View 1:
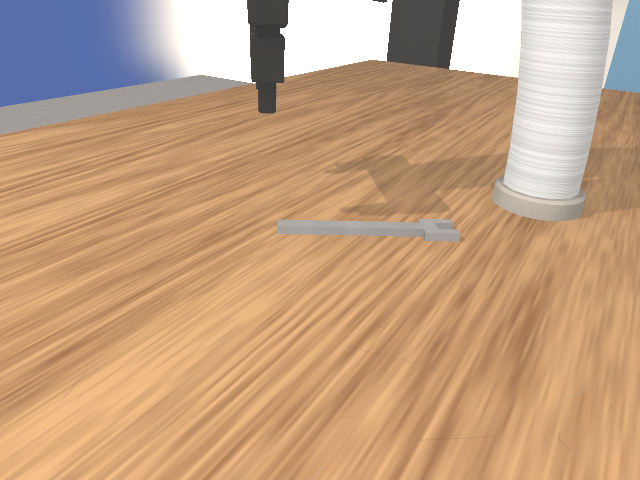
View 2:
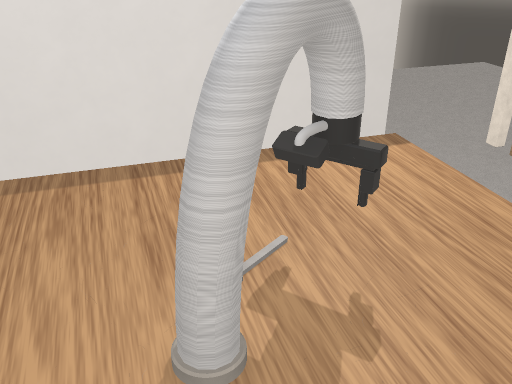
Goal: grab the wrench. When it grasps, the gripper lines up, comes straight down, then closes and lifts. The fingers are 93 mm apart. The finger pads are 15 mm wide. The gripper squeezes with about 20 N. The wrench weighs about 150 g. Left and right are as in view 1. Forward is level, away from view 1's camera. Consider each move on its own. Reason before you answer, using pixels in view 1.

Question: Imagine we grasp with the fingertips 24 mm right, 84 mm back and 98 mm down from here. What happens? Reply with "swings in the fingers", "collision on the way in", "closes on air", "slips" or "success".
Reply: Open fingertips: [281, 212] and [288, 260]
Their height above the table: 3 mm
Way in: clear.
The fingers overlap it by 5 mm from their tips.
Width at the pads: 13 mm
Once gripped, the pads press on it head-on.
Weight: about 150 g
Center of mass: [375, 228], 83 mm horizontally from the middle of where it's gripped
The pads can hold that.
Answer: success

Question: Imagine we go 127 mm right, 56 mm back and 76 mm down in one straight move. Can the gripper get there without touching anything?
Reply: Path of the gripper's tip: [265, 99] to [400, 204]
Height above the table: 100 mm to 24 mm
Nothing is in the way.
Answer: Yes
